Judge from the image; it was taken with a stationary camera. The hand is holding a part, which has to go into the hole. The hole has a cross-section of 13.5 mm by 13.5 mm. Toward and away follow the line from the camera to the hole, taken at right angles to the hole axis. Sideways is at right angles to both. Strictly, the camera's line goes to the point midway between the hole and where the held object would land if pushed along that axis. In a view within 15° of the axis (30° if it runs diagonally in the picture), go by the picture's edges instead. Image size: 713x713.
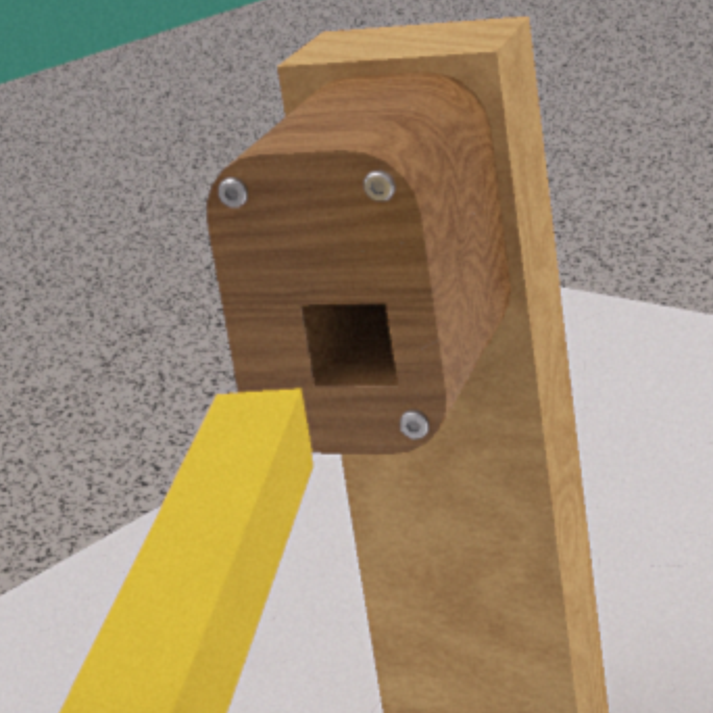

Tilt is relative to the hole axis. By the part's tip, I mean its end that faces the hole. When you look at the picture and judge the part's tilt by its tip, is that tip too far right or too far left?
The tip is too far left.
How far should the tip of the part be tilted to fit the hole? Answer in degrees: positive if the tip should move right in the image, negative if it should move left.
+8°
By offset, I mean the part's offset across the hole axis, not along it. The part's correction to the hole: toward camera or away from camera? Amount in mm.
Toward camera, 2.6 mm.
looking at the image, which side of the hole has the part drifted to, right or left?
left
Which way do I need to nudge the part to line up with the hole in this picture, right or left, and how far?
Right, 2.2 mm
